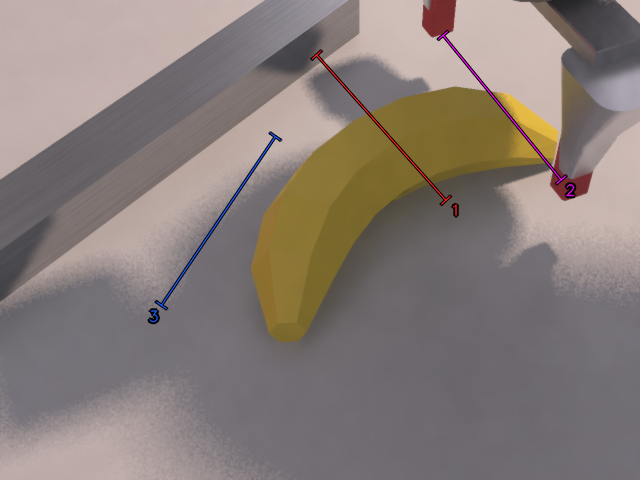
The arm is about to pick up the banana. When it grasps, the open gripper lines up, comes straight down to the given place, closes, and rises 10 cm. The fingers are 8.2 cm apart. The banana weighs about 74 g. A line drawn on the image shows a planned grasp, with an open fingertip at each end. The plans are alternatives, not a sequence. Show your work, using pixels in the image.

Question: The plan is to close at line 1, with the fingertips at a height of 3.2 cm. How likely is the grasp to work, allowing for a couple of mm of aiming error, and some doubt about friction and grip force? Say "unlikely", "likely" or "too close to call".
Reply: Open fingertips: (316, 55) and (445, 200)
Way in: clear.
Between the pads: nothing. They close 0.3 cm short of it.
Answer: unlikely

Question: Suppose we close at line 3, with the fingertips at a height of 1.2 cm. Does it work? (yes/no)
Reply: Open fingertips: (161, 305) and (275, 136)
Way in: clear.
Between the pads: nothing. They close 1.0 cm to the side of it.
Answer: no
